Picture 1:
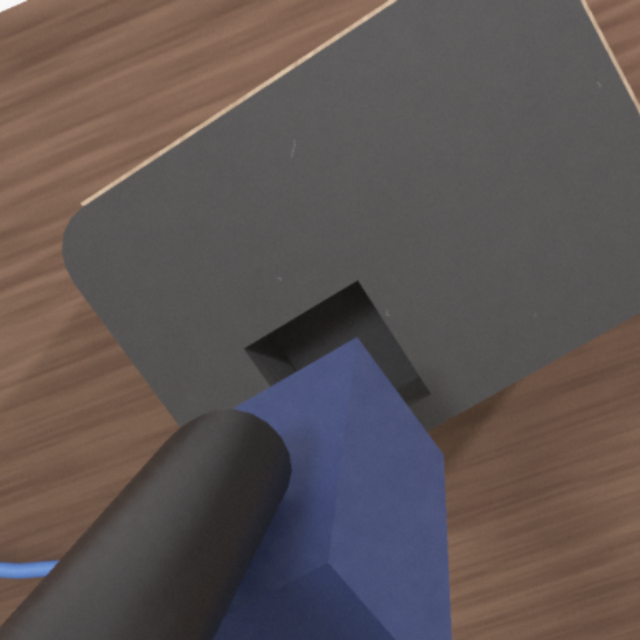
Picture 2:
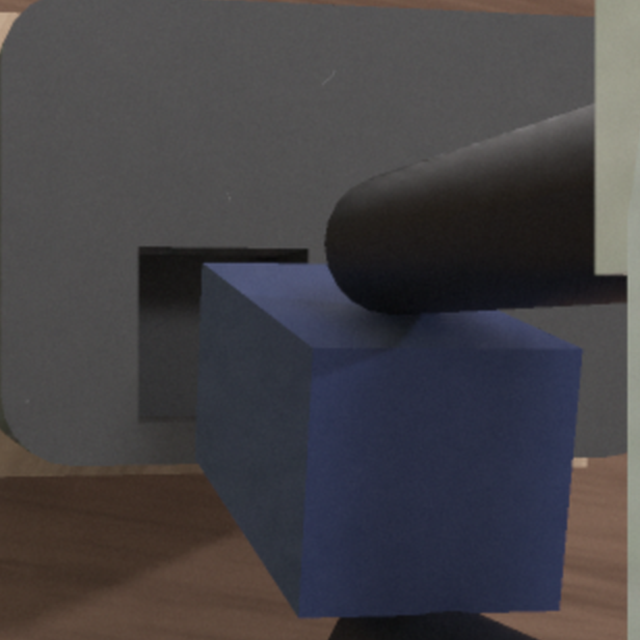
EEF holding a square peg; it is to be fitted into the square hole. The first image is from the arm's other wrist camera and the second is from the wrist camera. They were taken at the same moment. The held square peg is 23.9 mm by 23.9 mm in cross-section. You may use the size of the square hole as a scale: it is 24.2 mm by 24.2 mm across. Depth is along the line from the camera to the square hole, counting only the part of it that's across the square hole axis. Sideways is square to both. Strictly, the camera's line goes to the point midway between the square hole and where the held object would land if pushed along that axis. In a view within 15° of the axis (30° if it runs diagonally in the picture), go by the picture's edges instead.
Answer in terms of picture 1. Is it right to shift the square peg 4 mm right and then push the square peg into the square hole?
No. That move goes the wrong way. Swing the square peg's back end 8° left and 8° to the near side, pivoting on its tip. Move the square peg 4 mm left. Then push it straight in.
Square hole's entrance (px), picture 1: (338, 371)
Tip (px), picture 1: (335, 434)
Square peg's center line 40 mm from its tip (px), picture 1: (310, 610)
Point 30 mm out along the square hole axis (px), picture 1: (307, 429)
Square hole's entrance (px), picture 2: (224, 334)
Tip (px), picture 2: (296, 362)
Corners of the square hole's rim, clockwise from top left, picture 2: (138, 246), (308, 248), (308, 421), (138, 423)
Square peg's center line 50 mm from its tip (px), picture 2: (433, 477)
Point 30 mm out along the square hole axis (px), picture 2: (283, 333)
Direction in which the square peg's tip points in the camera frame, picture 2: [-0.16, -0.19, 0.97]
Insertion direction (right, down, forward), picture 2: [-0.20, 0.00, 0.98]
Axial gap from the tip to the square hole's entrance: 28 mm
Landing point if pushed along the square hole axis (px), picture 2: (240, 359)
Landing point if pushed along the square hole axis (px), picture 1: (359, 381)

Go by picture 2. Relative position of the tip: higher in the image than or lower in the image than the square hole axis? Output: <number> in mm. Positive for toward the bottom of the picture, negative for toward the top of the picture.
3

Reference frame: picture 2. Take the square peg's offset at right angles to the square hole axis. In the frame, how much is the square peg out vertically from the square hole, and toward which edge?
3 mm, toward the bottom edge
